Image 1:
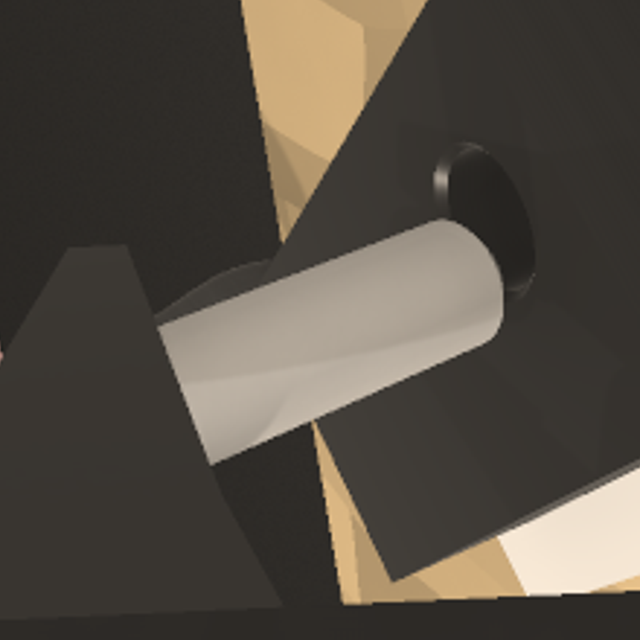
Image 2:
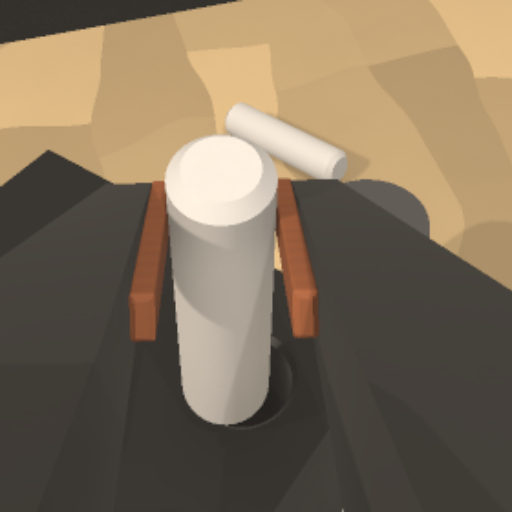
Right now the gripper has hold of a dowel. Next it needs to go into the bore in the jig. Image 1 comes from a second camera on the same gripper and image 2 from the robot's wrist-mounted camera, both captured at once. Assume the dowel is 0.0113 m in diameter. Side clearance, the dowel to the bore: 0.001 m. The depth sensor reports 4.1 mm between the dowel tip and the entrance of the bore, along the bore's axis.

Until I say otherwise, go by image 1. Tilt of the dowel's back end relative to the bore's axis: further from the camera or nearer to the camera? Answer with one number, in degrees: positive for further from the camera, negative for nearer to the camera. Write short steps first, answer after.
If it were straight, the dowel would be seen about 62° from end-on
It's seen about 51° from end-on
Its back end leans 62 - 51 = 11° nearer to the camera, so its tip points further from the camera
So: -11
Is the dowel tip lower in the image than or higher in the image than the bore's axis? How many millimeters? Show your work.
Tip at (468, 277), bore at (482, 223)
Gap along the axis ≈ 4.1 mm
Pushed straight in, it lands at (509, 262)
Its miss has a component of 45.9 px toward the bottom of the picture
Scale that way ≈ 11.45 px/mm
Offset = 45.9 / 11.45 = 4.0 mm
So: 4.0 mm lower
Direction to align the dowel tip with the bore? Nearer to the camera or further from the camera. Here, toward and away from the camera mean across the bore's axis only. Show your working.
Image 1: tip at (468, 277), bore at (482, 223)
Image 2: tip at (225, 385), bore at (243, 376)
Let g be the gap along the axis, d the offset away from image 1's camera, and s the offset downward in image 1
s ≈ 4.0 mm
In image 1 it looks 2.7 mm out along the axis: 0.87 g + 0.49 d - 0.01 s = 2.7
In image 2 it looks -2.5 mm across the axis (right is positive): -0.52 d - 0.86 s = -2.5
Solving: g = 4.2 mm, d = -1.8 mm
So: further
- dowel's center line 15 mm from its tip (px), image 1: (331, 334)
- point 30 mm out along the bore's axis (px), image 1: (175, 338)
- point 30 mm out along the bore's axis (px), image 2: (216, 217)
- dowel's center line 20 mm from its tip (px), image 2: (223, 301)
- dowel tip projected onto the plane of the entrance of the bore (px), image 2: (229, 404)
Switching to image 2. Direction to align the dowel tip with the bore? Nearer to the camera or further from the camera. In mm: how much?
3.6 mm further
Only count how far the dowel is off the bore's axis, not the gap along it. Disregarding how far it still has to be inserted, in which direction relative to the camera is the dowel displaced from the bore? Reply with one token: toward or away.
toward
